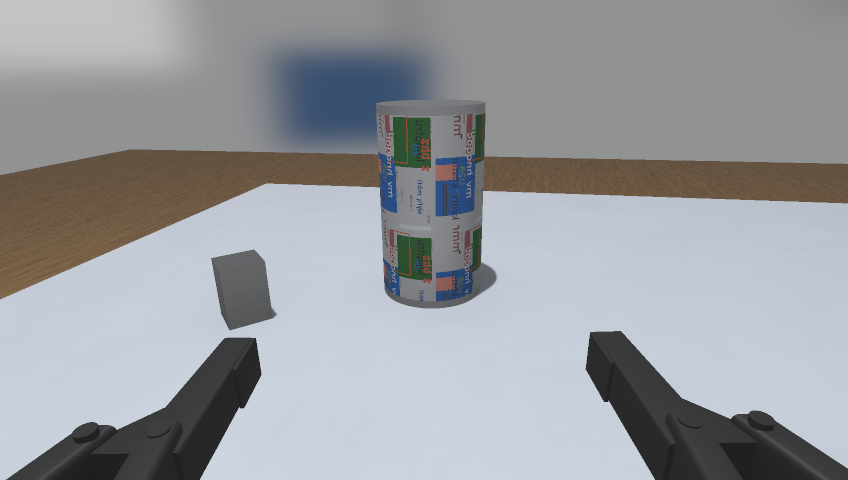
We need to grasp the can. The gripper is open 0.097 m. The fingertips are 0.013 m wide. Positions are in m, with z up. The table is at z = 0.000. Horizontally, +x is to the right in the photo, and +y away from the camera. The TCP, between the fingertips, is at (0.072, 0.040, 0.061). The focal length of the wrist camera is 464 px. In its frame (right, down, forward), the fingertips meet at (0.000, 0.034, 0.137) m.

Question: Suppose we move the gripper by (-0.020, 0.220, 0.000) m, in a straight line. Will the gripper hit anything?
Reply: Yes.

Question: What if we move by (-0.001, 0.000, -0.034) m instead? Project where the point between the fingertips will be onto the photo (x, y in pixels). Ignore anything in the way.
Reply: (423, 444)

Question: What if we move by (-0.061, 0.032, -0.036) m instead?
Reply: (267, 386)
